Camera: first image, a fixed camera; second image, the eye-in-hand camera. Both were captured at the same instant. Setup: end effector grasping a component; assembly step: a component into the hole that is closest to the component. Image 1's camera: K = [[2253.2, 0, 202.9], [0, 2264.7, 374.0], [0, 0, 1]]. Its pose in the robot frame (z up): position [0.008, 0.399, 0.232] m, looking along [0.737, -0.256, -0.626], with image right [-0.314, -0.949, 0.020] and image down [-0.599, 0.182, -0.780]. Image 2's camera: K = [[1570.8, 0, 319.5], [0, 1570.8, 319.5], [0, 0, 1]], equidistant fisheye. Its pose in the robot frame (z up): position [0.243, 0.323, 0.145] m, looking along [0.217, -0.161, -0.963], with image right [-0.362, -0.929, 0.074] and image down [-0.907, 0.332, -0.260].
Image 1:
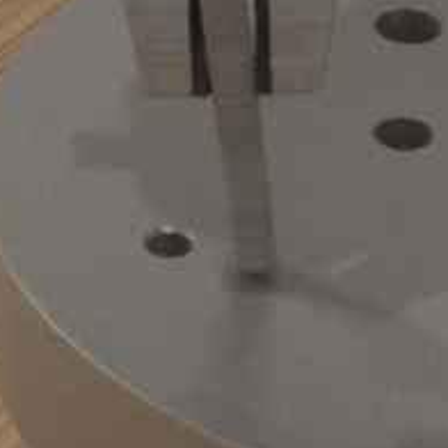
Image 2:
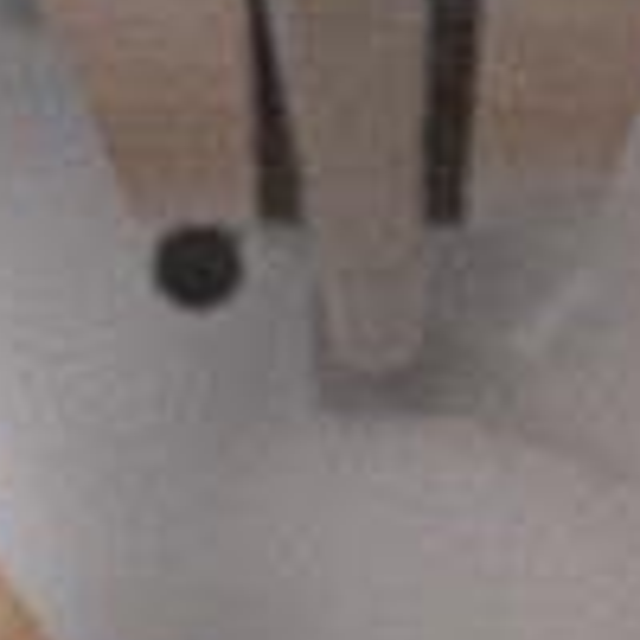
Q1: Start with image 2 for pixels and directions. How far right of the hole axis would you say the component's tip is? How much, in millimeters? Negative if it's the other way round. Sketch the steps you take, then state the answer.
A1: Lower end at (378, 333), hole at (199, 262)
Gap along the axis ≈ 0.4 mm
Pushed straight in, it lands at (377, 334)
Its miss has a component of 189.1 px right
Scale that way ≈ 13.3 px/mm
Offset = 189.1 / 13.3 = 14.2 mm
Answer: +14.2

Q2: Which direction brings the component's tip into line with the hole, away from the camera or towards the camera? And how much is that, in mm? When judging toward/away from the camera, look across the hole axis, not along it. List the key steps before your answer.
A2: Image 2: lower end at (378, 333), hole at (199, 262)
Image 1: lower end at (256, 264), hole at (169, 241)
Let g be the gap along the axis, d the offset away from image 2's camera, and s the offset to the right in image 2
s ≈ 14.2 mm
In image 2 it looks -5.2 mm out along the axis: 0.29 g + 0.94 d - 0.19 s = -5.2
In image 1 it looks -3.2 mm out along the axis: 0.81 g + 0.56 d - 0.14 s = -3.2
Solving: g = 0.4 mm, d = -2.8 mm
Answer: 2.8 mm away

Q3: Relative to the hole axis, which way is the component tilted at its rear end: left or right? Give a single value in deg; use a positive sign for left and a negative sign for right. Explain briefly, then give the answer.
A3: Lower end at (378, 333)
50 mm back along its center line: (347, 20)
If it were straight, that would be at (500, 51)
The difference has a component of 155.5 px left
At about 22.3 px/mm, that's 155.5 / 22.3 = 7.0 mm
Its rear end leans asin(7.0 / 50) = 8° that way, so its lower end points right
Answer: +8
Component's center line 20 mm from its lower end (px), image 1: (242, 150)
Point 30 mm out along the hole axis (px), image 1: (171, 72)
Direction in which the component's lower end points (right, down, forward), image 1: [0.12, 0.80, 0.59]
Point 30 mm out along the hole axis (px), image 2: (200, 108)
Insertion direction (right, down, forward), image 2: [-0.07, 0.26, 0.96]
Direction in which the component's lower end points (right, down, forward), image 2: [0.06, 0.29, 0.96]
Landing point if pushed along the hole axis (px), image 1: (255, 266)

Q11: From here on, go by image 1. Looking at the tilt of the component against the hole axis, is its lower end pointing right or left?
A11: Right

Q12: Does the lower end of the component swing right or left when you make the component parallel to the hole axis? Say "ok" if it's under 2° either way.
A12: Left

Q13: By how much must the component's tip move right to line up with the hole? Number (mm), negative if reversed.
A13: -13.3

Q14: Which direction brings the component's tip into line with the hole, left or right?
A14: Left
